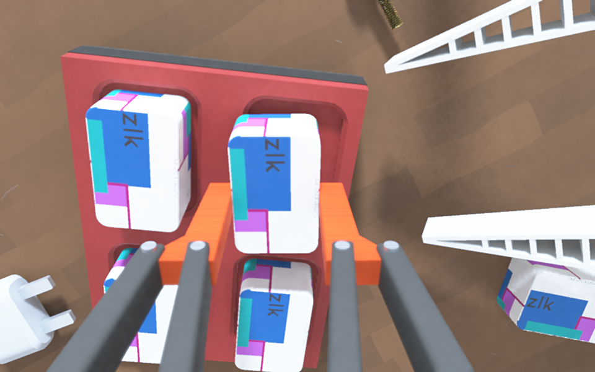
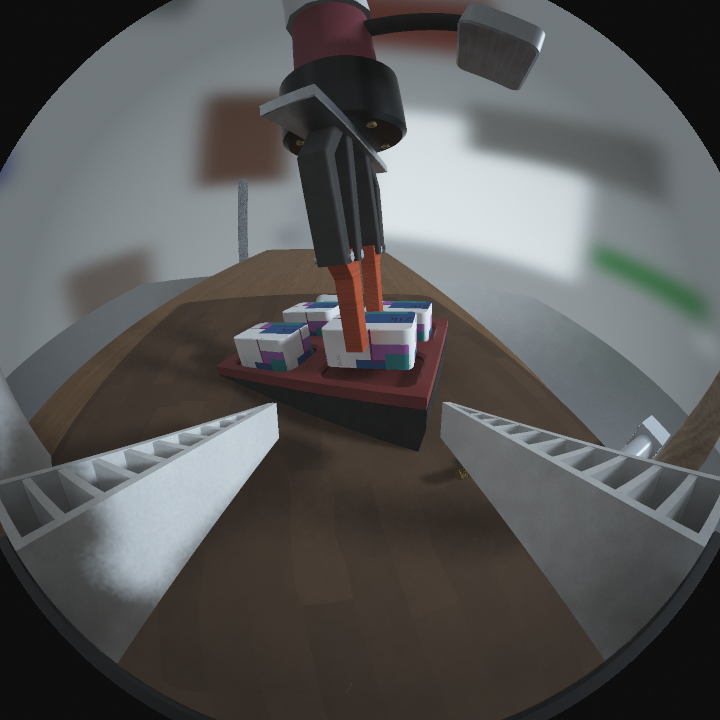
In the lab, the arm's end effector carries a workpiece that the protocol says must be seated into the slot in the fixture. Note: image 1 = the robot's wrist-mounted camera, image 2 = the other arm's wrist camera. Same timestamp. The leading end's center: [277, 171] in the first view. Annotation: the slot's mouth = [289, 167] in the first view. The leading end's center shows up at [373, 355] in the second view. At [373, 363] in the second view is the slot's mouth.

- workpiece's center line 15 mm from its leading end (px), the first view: [276, 187]
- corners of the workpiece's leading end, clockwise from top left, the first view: [234, 114], [317, 114], [315, 222], [241, 223]
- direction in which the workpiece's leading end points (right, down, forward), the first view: [-0.01, -0.46, 0.89]
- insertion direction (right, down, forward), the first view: [-0.01, -0.46, 0.89]
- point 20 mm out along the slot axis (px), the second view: [370, 333]
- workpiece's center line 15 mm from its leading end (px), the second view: [371, 333]
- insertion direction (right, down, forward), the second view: [0.11, 0.89, 0.44]
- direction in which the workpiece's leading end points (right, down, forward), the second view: [0.11, 0.89, 0.44]
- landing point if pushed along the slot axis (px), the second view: [374, 359]
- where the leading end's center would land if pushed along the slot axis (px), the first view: [277, 169]
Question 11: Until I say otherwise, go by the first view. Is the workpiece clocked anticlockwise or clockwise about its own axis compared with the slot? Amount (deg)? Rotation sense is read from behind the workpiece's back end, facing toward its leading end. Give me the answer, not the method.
anticlockwise, 6.3°
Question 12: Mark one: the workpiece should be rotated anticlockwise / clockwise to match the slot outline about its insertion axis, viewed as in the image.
clockwise
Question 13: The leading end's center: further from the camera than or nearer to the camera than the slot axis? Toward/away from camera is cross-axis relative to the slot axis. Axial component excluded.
further
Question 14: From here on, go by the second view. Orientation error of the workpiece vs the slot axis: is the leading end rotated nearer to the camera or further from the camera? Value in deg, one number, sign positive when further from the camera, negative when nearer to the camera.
0.0
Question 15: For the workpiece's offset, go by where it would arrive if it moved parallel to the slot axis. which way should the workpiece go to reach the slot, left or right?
left
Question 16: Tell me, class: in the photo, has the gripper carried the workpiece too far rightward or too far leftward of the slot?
It has carried it too far rightward.
